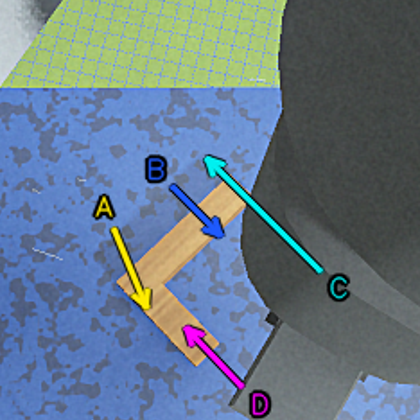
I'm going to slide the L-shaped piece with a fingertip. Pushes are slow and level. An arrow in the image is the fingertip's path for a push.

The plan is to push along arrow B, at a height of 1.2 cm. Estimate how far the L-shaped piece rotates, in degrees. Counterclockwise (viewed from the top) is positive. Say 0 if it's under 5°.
-25
